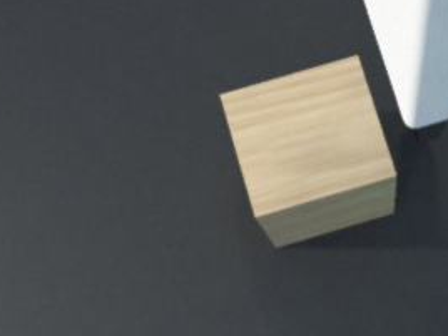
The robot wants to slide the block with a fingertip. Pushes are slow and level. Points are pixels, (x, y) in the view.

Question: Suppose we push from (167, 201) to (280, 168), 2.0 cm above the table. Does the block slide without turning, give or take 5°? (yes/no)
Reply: yes

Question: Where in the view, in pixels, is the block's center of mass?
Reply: (313, 158)

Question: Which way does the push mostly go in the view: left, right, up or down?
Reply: right
